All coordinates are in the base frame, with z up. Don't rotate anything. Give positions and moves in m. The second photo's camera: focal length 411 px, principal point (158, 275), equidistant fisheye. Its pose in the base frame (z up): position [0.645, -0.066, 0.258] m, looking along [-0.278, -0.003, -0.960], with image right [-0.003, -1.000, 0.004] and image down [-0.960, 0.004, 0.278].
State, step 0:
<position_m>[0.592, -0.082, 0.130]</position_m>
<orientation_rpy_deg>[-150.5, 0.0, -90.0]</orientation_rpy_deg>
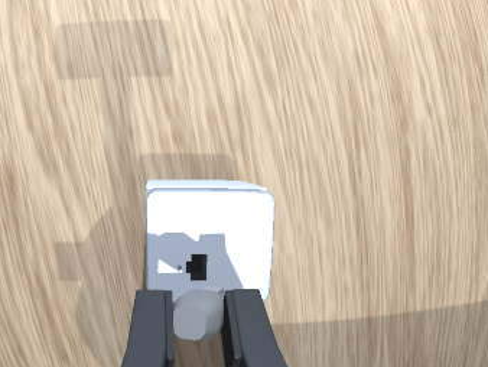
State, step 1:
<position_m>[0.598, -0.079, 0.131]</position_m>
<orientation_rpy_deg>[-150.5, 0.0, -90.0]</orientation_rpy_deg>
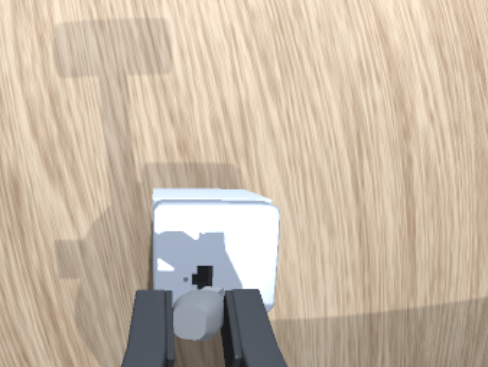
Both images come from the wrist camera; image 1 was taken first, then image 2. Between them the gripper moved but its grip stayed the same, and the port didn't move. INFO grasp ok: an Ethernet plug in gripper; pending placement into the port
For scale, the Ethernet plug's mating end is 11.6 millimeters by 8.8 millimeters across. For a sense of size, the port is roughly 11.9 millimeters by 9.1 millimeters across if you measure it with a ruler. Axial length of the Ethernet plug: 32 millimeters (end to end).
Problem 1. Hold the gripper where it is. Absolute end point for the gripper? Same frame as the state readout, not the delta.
[0.598, -0.079, 0.131]
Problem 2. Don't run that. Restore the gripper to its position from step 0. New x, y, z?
[0.592, -0.082, 0.130]
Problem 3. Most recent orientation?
[-150.5, 0.0, -90.0]
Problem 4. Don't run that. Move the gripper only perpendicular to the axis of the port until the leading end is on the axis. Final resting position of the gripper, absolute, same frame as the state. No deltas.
[0.597, -0.079, 0.131]
